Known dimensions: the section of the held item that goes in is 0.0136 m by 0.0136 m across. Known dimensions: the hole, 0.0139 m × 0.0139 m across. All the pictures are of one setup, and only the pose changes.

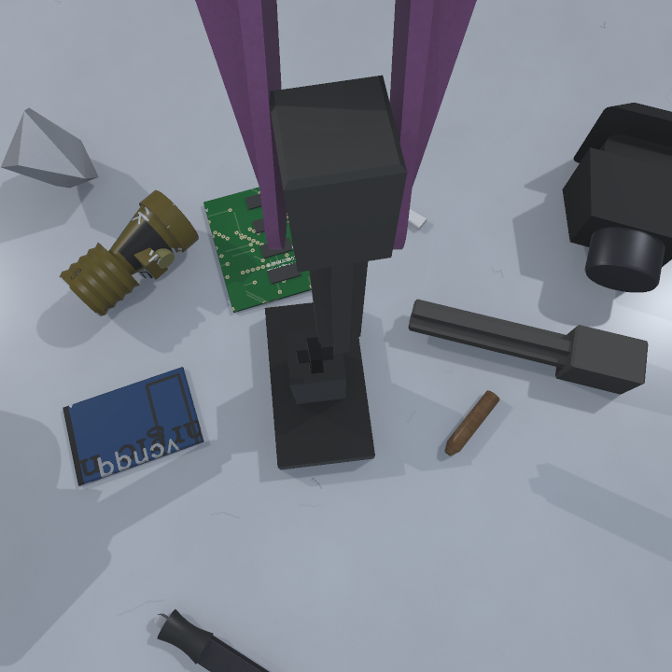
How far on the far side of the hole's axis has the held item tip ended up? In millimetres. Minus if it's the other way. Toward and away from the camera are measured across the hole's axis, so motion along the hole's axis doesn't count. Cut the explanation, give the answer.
-1

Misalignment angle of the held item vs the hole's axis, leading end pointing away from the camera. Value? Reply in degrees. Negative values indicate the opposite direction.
0

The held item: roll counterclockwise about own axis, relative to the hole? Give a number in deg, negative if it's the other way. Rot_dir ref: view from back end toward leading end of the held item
3
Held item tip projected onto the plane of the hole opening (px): [338, 355]
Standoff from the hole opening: 24 mm

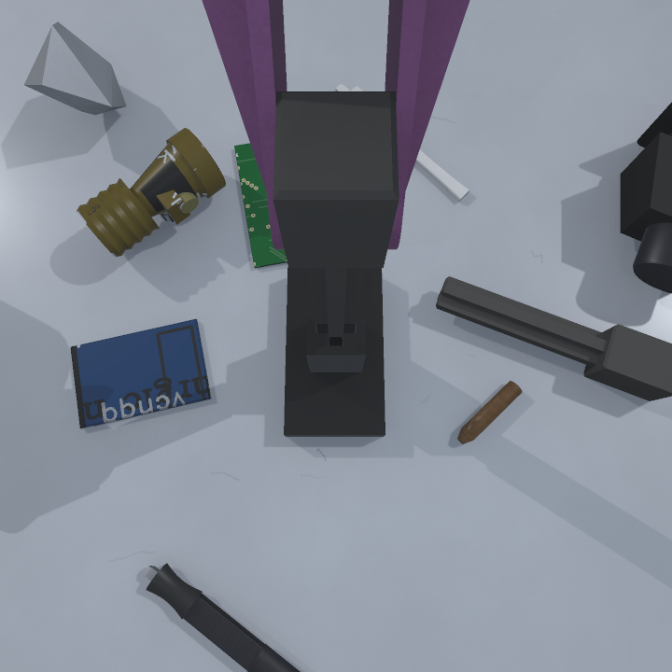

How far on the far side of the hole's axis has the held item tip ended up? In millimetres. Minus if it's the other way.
0

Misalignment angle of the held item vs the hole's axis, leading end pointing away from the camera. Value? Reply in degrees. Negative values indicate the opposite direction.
0

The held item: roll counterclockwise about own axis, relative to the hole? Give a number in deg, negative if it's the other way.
0
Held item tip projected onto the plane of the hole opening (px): [336, 326]
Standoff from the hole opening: 11 mm

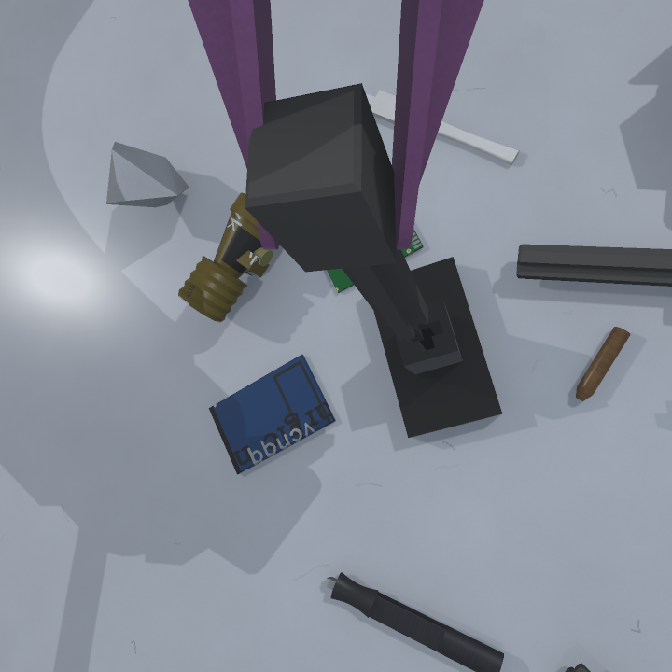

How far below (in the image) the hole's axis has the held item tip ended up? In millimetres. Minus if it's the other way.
0

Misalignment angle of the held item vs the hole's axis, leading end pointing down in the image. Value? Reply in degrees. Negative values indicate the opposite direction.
5

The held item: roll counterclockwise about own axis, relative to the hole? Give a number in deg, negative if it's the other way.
-14
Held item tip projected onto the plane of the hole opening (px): [418, 333]

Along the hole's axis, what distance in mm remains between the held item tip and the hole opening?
Can't tell exactly when looking along the axis: probably 19 to 41 mm. A look from the side would settle it.

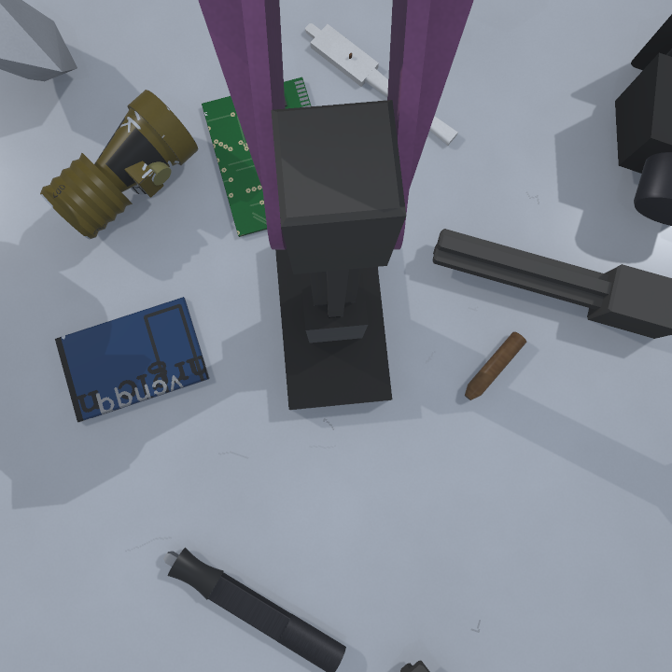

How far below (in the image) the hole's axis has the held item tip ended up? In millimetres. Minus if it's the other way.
0

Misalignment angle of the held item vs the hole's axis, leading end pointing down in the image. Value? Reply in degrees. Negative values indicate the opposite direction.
0

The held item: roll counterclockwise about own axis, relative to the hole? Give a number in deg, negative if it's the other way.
0
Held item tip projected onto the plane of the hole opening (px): [333, 297]

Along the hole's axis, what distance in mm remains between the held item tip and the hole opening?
Can't tell exactly when looking along the axis: probably 0 to 12 mm. A look from the side would settle it.

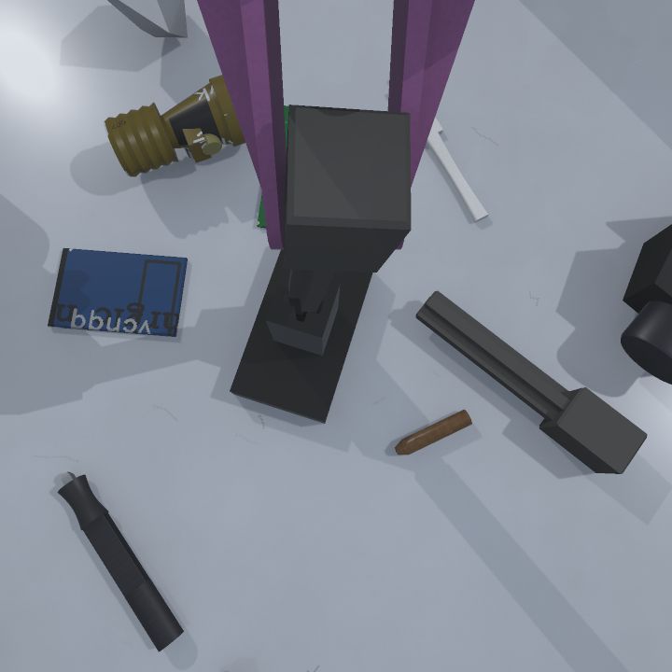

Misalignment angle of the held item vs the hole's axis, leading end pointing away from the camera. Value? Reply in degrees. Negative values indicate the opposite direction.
7

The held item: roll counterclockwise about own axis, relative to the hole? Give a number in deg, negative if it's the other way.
18
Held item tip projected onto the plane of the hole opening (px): [309, 301]
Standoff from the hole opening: 11 mm
